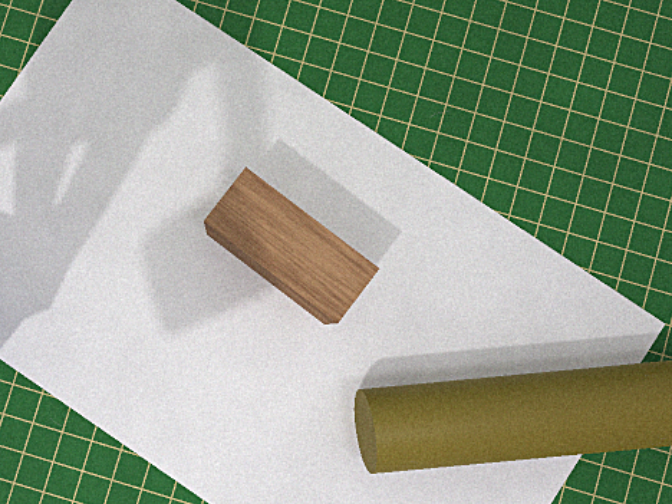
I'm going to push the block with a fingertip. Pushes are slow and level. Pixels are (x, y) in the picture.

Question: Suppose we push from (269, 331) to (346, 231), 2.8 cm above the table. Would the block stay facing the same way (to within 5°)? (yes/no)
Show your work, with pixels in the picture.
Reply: In the picture, it goes mostly up.
The center of mass is at (287, 250).
The push's line passes right of the center of mass.
Pushing up, right of the center of mass, turns it counterclockwise.
Answer: no
